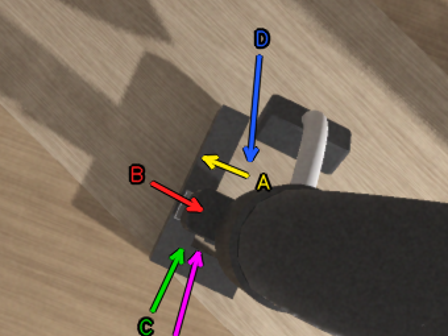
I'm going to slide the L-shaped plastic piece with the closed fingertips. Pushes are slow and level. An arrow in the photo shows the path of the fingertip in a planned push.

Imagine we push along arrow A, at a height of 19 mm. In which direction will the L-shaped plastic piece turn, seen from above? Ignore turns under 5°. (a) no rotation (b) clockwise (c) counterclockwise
c
